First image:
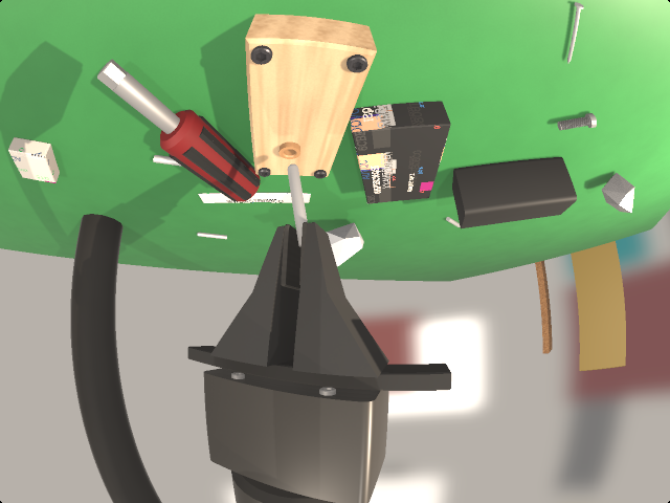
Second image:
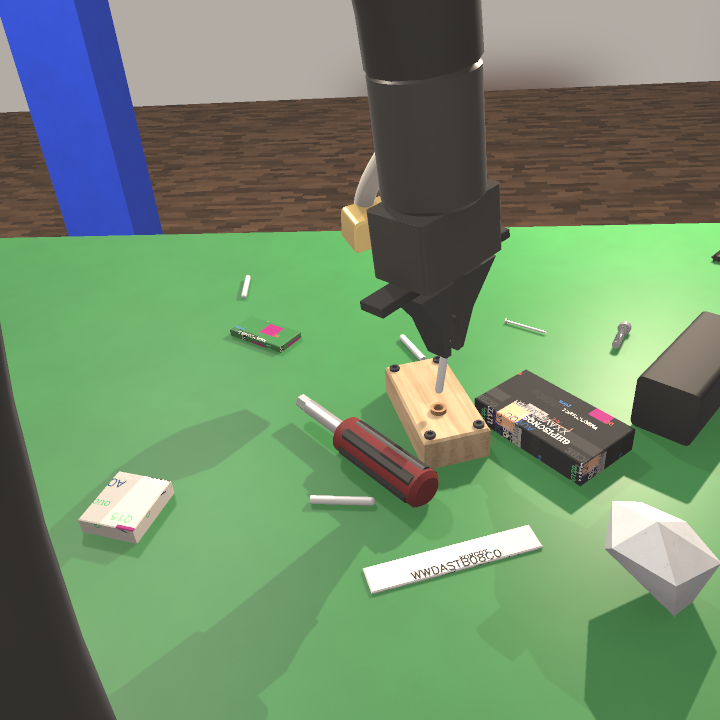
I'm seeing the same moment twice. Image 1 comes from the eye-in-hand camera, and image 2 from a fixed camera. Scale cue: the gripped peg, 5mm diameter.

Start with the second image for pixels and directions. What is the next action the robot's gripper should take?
Swing the gripped peg's back end 8 degrees left and 3 degrees towards the camera, pivoting on its tip. Move the gripped peg 3 mm towards the camera. Then guide it straight in.
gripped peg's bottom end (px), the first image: [292, 164]
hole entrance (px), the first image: [289, 153]
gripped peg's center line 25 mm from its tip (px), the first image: [300, 215]
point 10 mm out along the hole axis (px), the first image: [289, 170]
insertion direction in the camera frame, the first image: [-0.05, -0.97, 0.24]
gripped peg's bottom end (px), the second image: [438, 392]
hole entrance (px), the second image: [438, 407]
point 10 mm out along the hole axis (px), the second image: [438, 394]
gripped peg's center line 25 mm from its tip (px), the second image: [443, 358]
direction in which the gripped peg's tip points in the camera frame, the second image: [-0.07, 0.85, 0.52]
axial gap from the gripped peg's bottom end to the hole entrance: 9 mm
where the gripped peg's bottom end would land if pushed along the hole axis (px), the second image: [438, 403]
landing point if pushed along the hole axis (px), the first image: [292, 149]
